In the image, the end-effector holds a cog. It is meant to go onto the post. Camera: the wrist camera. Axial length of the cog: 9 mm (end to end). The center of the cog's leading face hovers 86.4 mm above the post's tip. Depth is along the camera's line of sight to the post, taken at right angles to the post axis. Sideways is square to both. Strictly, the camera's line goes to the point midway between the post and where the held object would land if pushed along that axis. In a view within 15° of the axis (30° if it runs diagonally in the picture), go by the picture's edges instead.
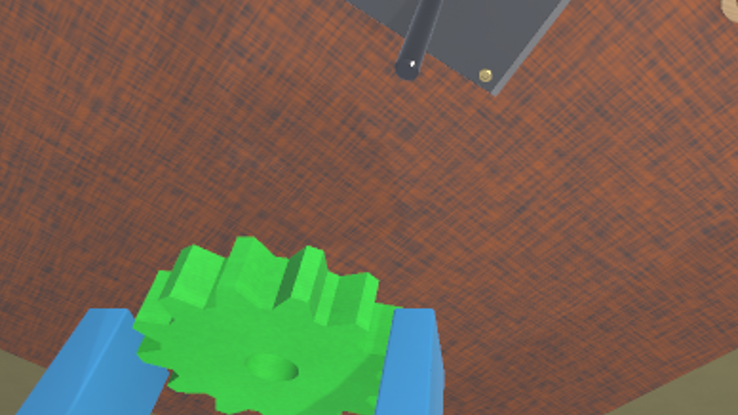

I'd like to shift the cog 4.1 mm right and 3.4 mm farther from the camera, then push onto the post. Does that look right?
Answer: Not yet. Swing the cog's rear end 4 degrees left and 4 degrees closer to the camera, pivoting on its leading end. Then make that move, and push it straight on.
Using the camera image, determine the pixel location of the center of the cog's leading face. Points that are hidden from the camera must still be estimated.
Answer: [287, 319]
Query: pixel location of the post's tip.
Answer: [405, 71]
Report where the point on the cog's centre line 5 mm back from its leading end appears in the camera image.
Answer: [278, 345]
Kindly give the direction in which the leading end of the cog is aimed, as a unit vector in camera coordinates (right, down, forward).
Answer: [0.02, -0.77, 0.64]
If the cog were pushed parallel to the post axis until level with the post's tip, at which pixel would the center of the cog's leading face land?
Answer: [394, 53]
